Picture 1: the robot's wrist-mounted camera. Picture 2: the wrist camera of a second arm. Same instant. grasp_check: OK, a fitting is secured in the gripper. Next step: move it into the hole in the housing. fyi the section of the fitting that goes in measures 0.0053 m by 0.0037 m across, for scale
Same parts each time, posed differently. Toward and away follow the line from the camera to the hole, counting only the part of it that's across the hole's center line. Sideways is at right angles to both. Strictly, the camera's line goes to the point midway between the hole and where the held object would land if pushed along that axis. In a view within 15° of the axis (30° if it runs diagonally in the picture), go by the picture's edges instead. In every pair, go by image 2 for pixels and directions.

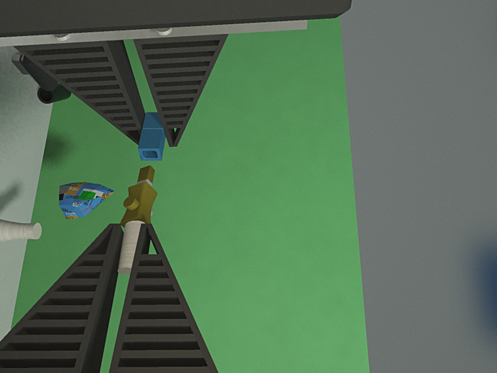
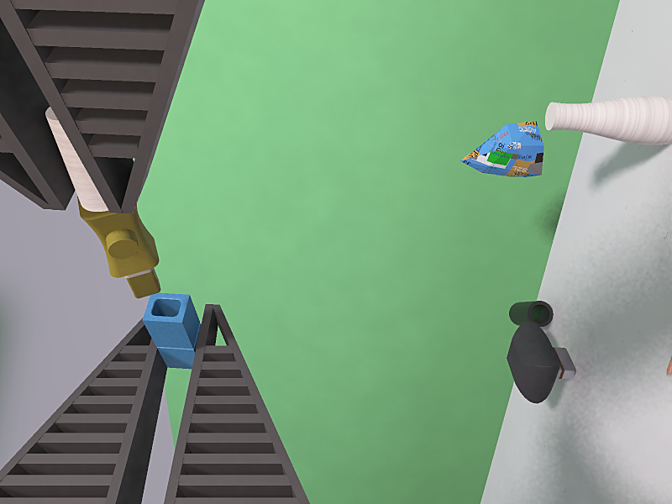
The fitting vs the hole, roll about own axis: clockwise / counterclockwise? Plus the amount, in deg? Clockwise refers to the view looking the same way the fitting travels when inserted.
25° counterclockwise

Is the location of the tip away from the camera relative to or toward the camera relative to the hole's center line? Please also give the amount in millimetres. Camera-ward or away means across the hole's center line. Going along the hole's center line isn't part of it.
1.2 mm toward

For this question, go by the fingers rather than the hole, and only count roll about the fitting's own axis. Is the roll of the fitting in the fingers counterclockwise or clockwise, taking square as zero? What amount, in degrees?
25° counterclockwise
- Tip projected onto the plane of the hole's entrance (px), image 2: [159, 315]

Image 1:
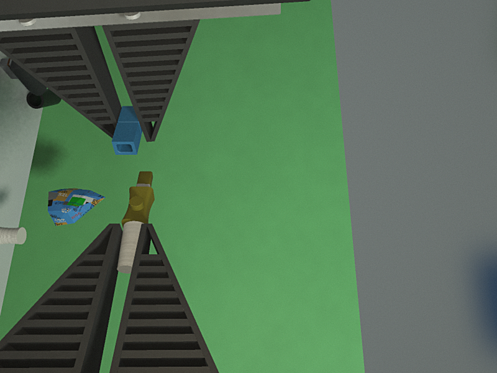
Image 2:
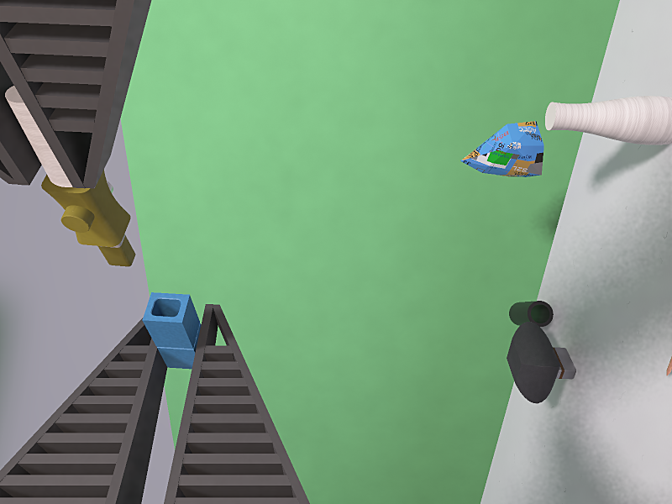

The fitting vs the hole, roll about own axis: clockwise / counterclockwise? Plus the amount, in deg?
2° clockwise

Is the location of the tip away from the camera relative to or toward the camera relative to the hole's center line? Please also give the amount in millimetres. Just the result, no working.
10.3 mm away

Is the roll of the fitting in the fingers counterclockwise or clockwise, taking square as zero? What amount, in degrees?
2° clockwise
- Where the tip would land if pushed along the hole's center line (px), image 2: [134, 282]

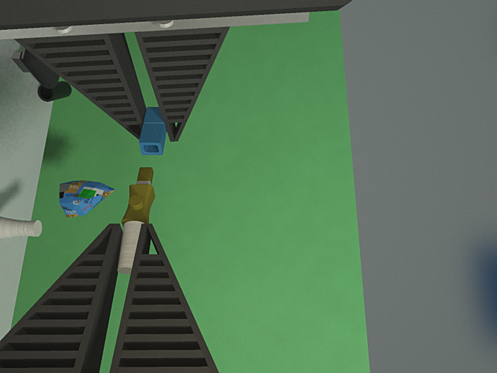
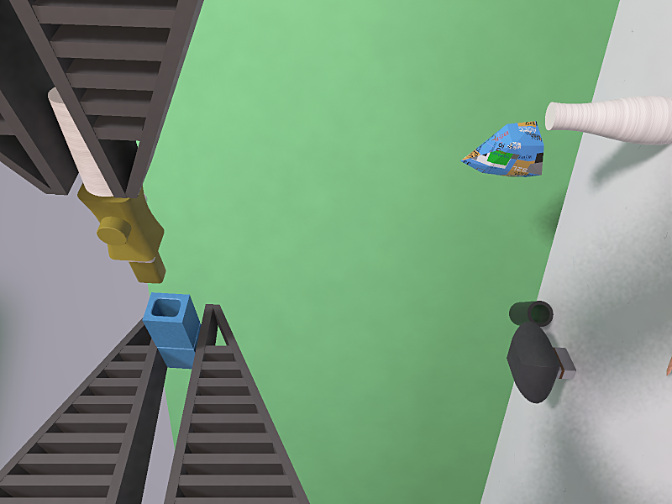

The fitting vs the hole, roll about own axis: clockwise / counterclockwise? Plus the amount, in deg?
0°

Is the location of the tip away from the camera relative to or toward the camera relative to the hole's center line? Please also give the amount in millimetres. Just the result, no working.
0.0 mm

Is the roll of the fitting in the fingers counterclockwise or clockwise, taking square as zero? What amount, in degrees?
0°
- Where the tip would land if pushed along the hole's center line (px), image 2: [166, 307]
